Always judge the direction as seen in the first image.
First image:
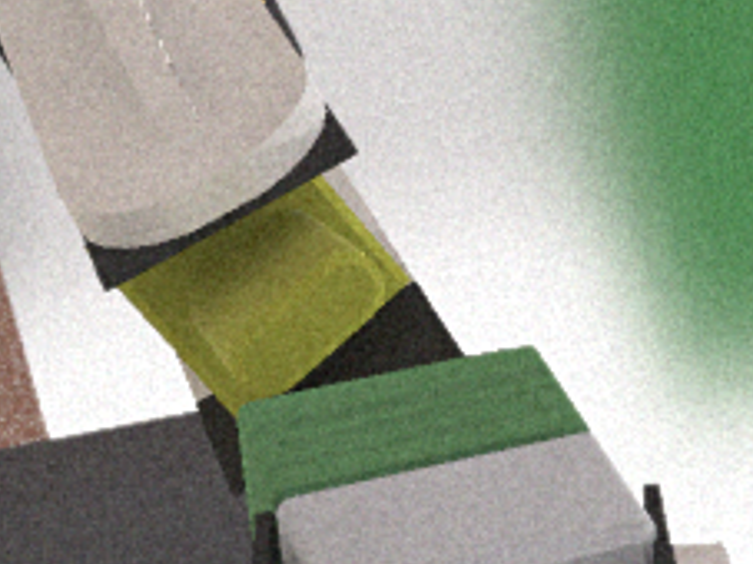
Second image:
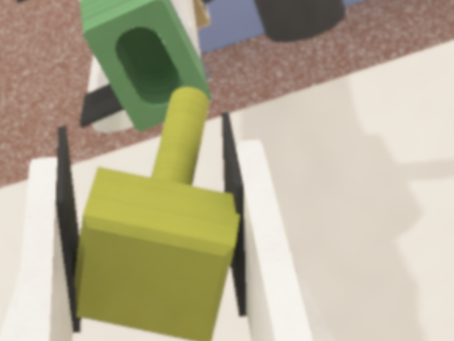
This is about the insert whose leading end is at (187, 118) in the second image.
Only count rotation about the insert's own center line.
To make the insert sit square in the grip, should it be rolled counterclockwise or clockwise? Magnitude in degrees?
clockwise, 10.2°
